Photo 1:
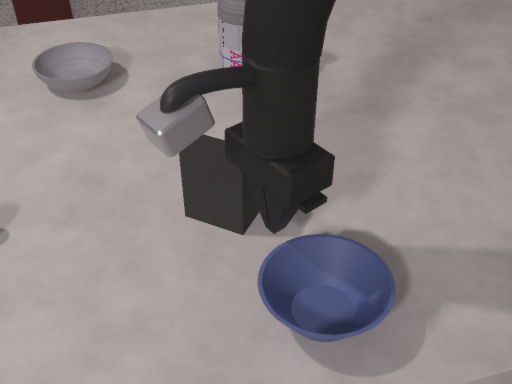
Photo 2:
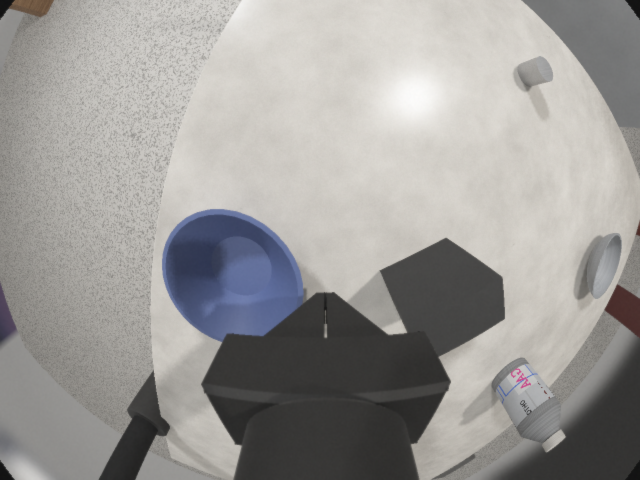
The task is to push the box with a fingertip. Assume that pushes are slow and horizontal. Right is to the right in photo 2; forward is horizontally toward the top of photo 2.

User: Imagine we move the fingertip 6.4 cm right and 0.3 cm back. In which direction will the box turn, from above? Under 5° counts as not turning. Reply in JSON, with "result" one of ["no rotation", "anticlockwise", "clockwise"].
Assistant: {"result": "no rotation"}

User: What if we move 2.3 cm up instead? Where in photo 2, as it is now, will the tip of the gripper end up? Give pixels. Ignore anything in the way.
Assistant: [325, 321]

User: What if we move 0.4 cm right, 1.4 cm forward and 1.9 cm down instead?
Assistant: [332, 268]
